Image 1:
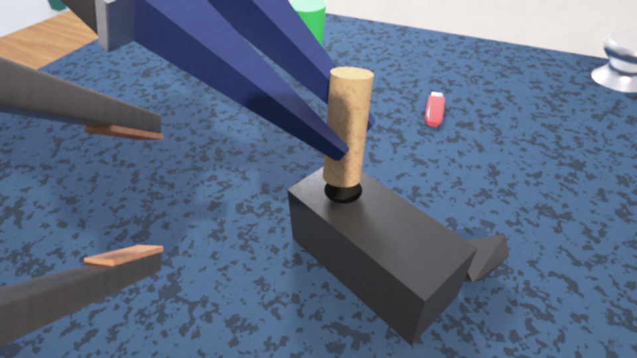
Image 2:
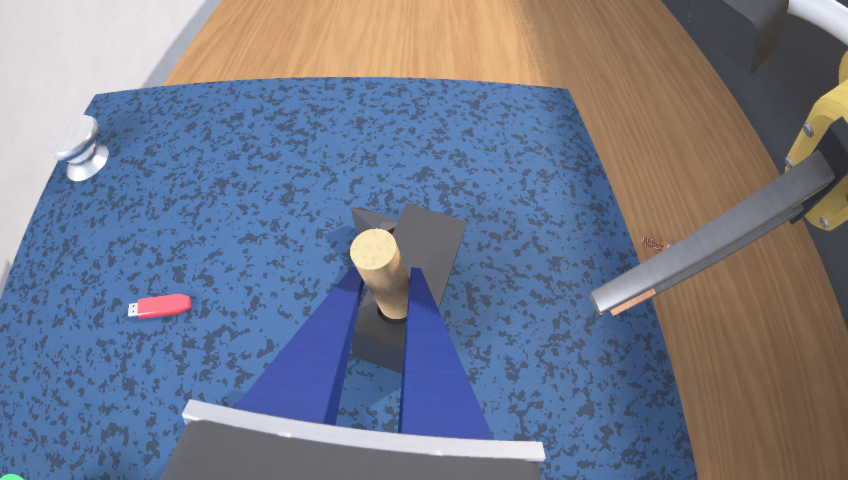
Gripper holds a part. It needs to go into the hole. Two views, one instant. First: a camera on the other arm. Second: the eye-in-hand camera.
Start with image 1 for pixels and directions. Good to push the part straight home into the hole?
No. Swing the part's back end 4° left and 14° towards the camera, pivoting on its tip. Move the part 0.9 mm right. Then push it straight in.
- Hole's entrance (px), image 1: (343,189)
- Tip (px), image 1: (341,177)
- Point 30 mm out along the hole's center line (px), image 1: (344,137)
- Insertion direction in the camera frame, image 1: [0.02, 0.72, 0.69]
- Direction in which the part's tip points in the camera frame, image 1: [-0.06, 0.86, 0.50]
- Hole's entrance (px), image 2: (396,307)
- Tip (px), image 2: (397,301)
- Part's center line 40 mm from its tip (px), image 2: (377,257)
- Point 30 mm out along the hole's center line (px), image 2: (399,274)
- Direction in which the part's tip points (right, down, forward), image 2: [0.14, 0.52, 0.84]
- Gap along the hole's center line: 7.7 mm
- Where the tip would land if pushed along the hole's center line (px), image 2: (396,309)
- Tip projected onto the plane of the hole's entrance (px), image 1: (341,189)
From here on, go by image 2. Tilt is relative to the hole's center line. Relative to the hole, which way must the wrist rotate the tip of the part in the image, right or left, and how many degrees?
Left, 14 degrees
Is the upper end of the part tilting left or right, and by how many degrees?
Left, 14 degrees
